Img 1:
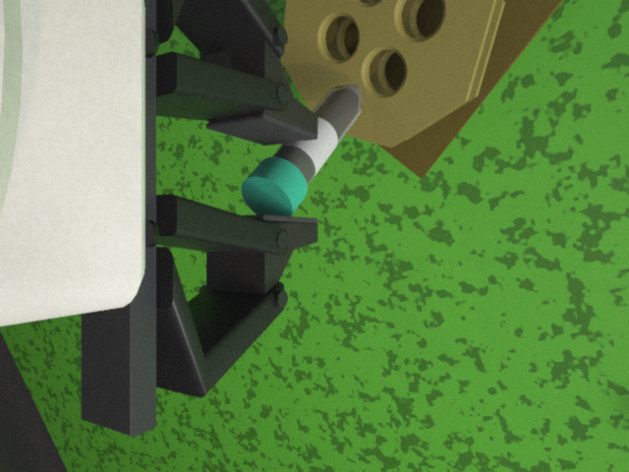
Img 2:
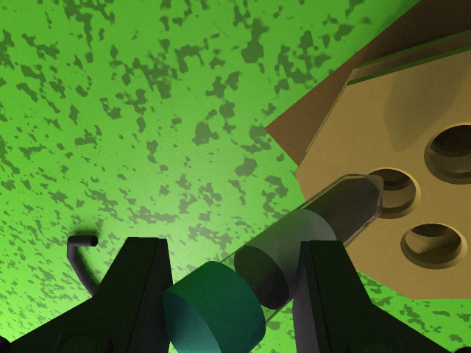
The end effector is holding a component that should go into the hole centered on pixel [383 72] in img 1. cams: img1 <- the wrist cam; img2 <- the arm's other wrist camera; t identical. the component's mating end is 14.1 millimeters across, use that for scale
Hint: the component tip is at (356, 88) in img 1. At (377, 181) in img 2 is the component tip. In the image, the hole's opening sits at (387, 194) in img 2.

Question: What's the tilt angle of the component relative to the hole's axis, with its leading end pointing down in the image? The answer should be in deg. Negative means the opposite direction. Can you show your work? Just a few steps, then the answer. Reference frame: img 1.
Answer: Leading end at (356, 88)
50 mm back along its center line: (298, 160)
If it were straight, that would be at (285, 100)
The difference has a component of 62.0 px down in the image
At about 3.32 px/mm, that's 62.0 / 3.32 = 18.7 mm
Its back end leans asin(18.7 / 50) = 22° that way, so its leading end points up in the image
So: -22

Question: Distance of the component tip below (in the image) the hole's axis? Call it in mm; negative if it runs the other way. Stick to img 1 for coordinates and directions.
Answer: 4.3

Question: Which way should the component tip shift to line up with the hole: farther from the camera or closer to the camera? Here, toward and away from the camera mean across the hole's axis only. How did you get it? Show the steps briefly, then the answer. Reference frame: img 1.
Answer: Img 1: leading end at (356, 88), hole at (383, 72)
Img 2: leading end at (377, 181), hole at (387, 194)
Let g be the gap along the axis, d the offset away from img 1's camera, and s the offset downward in img 1
s ≈ 4.3 mm
In img 1 it looks 10.7 mm out along the axis: 0.37 g + 0.93 d - 0.03 s = 10.7
In img 2 it looks -3.4 mm out along the axis: 0.53 g - 0.83 d - 0.15 s = -3.4
Solving: g = 8.0 mm, d = 8.4 mm
So: closer

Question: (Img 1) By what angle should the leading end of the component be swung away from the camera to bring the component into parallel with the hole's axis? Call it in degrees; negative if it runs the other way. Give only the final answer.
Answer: 1

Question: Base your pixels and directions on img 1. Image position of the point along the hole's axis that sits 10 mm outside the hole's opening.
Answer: (373, 73)

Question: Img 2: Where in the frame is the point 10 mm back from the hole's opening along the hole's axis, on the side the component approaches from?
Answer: (385, 212)

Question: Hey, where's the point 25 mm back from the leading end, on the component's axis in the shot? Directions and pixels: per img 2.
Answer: (332, 218)

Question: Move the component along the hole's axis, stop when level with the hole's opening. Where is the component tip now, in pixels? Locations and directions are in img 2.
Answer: (379, 167)

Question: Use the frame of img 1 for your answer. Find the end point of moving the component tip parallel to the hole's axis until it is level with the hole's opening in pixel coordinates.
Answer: (364, 86)

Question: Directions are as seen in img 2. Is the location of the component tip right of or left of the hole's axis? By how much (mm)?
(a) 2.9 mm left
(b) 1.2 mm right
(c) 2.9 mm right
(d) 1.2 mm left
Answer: a

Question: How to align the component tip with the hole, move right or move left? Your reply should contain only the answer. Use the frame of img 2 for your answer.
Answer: right
